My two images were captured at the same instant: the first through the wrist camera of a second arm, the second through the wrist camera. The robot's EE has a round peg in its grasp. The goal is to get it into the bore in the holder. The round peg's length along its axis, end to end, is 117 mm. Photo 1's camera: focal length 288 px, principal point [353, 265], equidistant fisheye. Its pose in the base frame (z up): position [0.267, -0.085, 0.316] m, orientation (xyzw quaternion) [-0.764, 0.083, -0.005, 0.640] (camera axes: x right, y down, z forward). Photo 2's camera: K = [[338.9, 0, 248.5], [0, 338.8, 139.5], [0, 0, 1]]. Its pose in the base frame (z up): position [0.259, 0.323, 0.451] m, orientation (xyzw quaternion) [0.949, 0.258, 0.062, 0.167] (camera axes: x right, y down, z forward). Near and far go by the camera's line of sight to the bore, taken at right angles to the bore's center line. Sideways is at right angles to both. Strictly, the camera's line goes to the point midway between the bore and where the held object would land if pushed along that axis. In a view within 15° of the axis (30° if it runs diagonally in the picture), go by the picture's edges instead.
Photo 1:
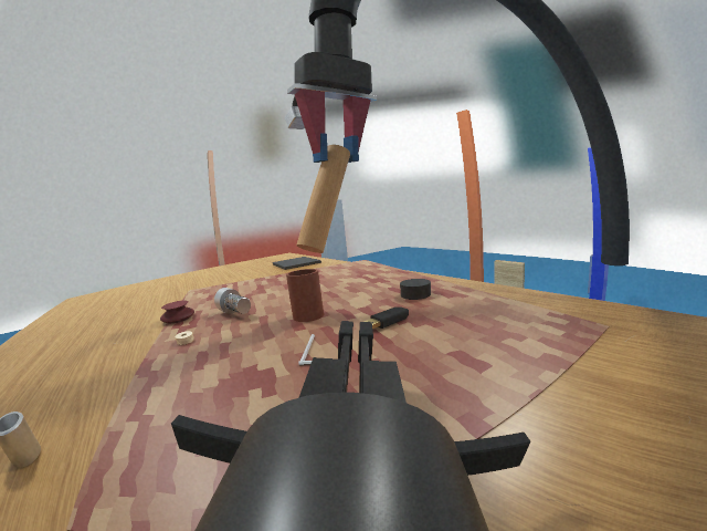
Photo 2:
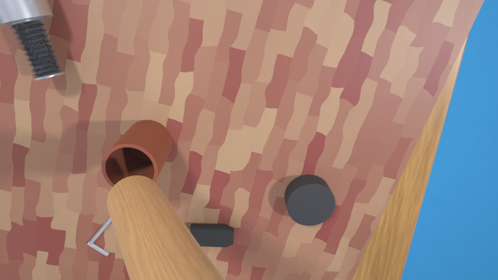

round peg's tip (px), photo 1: [309, 248]
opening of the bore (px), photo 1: [302, 272]
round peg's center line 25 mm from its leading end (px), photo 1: [316, 226]
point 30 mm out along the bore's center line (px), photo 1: [298, 243]
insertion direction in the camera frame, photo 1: [0.10, 0.98, 0.18]
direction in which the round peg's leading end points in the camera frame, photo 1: [-0.23, 0.96, -0.16]
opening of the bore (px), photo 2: [129, 169]
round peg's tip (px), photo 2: [134, 199]
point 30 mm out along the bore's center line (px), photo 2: [113, 194]
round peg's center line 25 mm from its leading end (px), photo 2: [144, 219]
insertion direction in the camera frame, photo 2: [-0.03, -0.35, 0.94]
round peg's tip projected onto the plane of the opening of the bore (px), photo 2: [145, 180]
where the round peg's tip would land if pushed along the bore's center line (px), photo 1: [312, 271]
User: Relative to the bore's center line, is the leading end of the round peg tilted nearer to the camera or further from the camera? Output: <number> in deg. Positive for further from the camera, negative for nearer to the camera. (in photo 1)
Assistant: -17
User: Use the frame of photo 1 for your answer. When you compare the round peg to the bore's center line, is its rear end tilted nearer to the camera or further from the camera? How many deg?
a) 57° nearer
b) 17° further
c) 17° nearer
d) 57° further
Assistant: b
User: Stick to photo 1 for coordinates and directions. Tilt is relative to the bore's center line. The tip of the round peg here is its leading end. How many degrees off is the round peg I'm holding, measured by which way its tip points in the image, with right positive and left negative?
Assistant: -22°
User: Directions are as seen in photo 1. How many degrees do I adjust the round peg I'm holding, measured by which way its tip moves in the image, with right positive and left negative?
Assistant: 22°
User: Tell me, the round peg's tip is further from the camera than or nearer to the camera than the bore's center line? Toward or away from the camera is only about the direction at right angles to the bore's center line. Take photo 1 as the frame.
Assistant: nearer
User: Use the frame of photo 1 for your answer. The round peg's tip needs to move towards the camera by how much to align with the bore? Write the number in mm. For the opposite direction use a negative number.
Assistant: -2.6
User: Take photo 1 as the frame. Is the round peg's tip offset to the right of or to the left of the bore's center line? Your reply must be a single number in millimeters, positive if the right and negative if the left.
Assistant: +11.1
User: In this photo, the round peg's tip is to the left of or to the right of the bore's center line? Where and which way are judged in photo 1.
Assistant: right
